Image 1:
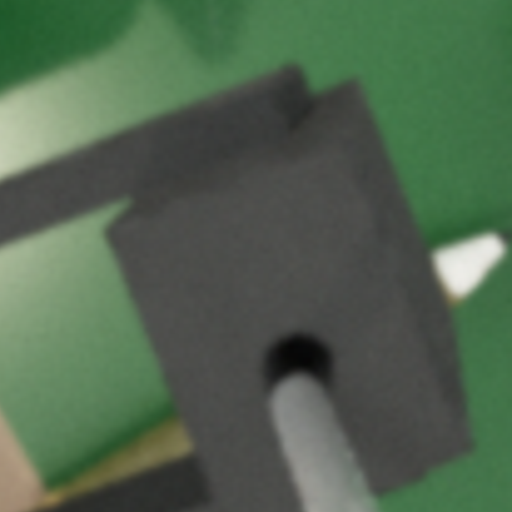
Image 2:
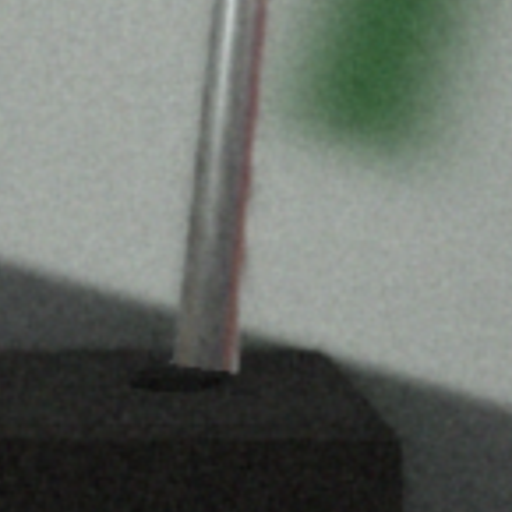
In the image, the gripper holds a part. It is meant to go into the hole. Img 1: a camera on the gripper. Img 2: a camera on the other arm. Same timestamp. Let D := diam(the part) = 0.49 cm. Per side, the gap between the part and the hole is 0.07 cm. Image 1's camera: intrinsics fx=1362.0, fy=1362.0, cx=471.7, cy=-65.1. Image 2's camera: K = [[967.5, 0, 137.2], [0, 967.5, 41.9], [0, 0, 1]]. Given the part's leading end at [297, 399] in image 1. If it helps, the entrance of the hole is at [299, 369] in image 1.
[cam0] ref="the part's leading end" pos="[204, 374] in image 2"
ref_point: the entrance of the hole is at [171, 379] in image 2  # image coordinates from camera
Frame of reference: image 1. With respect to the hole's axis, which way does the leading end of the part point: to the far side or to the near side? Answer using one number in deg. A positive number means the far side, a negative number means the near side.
0

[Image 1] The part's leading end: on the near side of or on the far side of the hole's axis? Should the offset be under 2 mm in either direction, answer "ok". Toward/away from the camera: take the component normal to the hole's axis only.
Far side

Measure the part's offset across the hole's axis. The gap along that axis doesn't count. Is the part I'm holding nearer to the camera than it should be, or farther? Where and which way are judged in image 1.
It's farther than it should be.

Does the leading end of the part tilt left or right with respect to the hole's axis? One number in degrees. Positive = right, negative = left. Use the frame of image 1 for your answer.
-13

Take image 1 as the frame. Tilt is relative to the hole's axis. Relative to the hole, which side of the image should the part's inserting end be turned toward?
Right
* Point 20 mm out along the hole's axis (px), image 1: [281, 453]
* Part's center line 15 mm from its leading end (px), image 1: [325, 470]
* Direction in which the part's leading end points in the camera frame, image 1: [-0.28, -0.06, 0.96]
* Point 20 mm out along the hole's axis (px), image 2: [170, 108]
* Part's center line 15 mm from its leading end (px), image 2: [225, 171]
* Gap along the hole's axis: 0.06 cm
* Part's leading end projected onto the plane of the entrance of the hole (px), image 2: [204, 383]
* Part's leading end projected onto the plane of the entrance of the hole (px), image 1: [297, 397]
